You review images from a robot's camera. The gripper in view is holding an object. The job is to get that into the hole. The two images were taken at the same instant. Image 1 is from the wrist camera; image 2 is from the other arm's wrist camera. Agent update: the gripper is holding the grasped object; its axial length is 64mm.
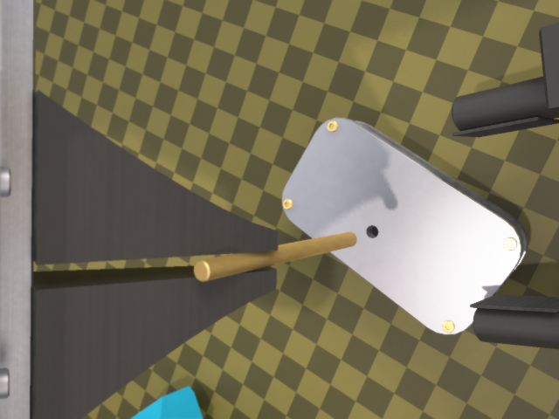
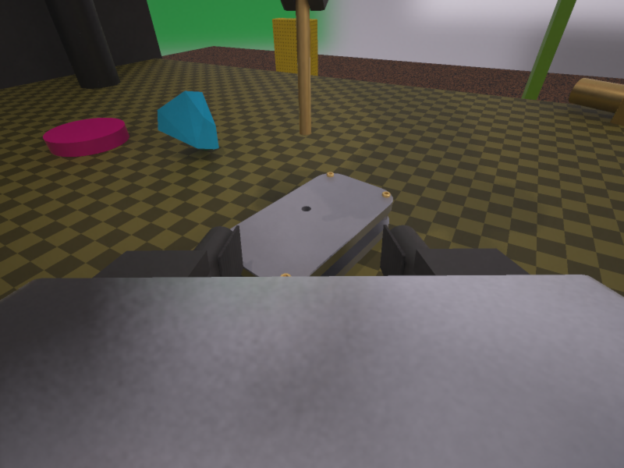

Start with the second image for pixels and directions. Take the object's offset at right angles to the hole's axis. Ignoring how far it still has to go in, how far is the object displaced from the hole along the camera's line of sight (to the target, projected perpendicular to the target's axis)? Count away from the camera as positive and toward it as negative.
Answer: -8.0 mm

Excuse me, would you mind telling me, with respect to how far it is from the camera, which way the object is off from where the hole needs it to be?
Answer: Too near the camera

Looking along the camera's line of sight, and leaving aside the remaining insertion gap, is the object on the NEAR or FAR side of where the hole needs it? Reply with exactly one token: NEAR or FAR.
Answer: NEAR

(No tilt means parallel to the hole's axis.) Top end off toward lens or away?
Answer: away

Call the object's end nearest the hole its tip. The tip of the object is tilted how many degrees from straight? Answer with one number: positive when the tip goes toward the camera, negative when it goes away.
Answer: +6°

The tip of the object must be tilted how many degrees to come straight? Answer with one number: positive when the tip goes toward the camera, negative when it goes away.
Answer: -6°
